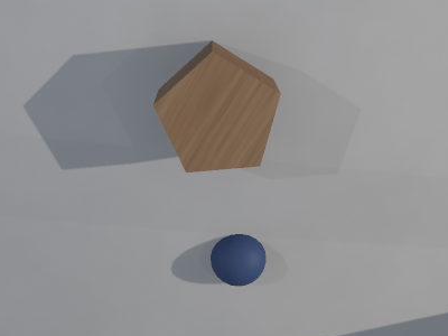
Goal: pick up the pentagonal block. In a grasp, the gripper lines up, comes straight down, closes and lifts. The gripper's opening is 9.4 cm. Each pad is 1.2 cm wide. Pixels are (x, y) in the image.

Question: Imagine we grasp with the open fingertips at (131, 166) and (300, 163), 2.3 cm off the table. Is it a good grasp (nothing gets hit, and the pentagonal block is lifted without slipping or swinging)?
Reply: Yes
